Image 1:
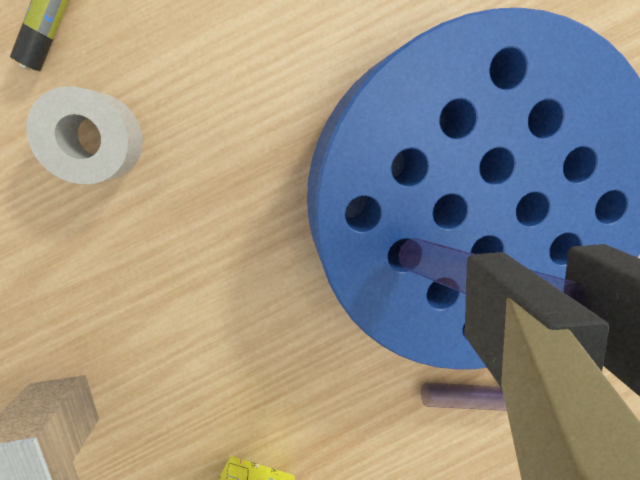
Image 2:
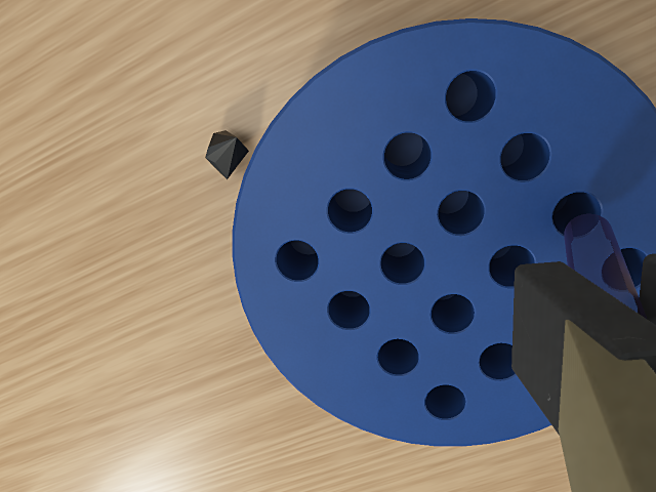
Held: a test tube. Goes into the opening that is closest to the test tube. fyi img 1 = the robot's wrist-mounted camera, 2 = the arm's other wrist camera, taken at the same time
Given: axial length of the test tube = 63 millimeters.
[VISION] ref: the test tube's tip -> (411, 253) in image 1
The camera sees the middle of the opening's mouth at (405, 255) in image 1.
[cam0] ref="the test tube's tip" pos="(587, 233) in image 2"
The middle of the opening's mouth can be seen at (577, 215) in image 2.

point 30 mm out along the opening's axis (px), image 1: (433, 282)
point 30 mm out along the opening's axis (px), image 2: (622, 243)
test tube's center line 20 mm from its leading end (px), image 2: (593, 257)
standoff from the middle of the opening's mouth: 9 mm
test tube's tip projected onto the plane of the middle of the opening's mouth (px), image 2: (576, 225)
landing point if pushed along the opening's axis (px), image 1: (404, 247)
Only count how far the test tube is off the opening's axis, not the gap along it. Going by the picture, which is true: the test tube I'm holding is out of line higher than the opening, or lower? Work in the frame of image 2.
lower
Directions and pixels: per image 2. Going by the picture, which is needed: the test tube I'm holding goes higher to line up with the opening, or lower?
higher
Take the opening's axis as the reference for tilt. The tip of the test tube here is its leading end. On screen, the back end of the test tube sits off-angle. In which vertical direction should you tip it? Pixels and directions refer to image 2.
Up
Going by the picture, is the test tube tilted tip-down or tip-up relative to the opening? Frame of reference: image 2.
tip-up
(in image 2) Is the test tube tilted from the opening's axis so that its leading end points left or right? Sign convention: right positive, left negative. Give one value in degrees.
17
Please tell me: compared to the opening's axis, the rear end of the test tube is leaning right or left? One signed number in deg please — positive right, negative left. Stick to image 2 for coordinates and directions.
-17
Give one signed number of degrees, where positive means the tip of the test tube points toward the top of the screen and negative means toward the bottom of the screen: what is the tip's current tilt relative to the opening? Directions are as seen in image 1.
-4
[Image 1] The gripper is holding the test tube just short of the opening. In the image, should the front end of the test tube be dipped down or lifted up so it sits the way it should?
up
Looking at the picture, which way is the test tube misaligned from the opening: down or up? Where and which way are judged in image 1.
Up
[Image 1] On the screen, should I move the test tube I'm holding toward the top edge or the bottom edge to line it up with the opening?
bottom
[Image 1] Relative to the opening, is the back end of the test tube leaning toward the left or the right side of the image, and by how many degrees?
Toward the right side, 17 degrees
